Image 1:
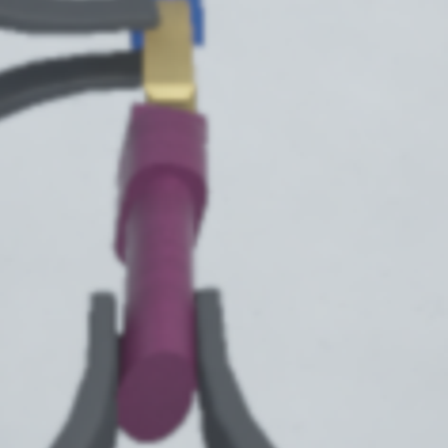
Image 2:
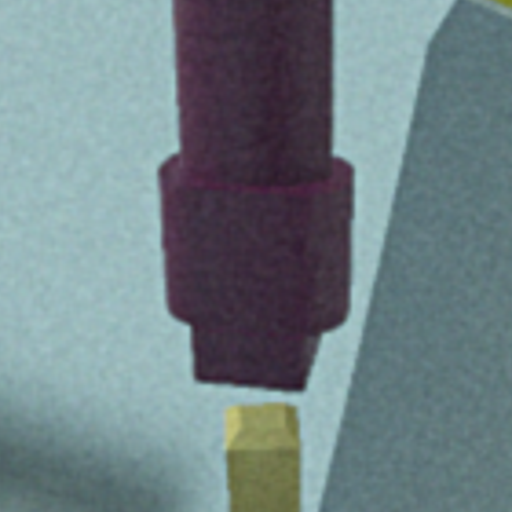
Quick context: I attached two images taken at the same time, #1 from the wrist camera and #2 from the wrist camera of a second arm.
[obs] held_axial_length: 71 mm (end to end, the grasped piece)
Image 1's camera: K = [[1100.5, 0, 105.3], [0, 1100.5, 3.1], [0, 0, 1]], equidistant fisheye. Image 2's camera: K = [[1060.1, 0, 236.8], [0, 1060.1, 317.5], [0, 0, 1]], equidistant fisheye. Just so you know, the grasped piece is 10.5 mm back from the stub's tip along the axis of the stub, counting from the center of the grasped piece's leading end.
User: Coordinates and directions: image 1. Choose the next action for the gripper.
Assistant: Turn the grasped piece 13 degrees counterclockwise, as seen from its back end. Shift the grasped piece 1.9 mm right. Then slide it straight on.
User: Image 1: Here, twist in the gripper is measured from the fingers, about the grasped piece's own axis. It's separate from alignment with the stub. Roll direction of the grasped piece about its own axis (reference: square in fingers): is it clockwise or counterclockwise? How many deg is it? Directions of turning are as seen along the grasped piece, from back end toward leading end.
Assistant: clockwise, 13 degrees
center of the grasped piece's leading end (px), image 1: (162, 139)
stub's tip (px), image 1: (171, 113)
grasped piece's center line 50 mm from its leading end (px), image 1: (158, 305)
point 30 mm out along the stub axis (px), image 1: (174, 194)
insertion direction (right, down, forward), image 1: [0.03, -0.39, 0.92]
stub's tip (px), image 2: (261, 416)
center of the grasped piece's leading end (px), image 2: (259, 359)
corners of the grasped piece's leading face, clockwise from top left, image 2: (218, 325), (323, 336), (304, 395), (190, 383)
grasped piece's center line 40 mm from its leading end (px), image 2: (253, 70)
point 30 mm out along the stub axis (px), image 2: (253, 220)
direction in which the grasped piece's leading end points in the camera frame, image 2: [0.03, 0.86, 0.50]
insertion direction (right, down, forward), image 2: [0.05, 0.88, 0.48]
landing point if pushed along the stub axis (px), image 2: (262, 423)
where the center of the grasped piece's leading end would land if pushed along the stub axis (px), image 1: (161, 113)
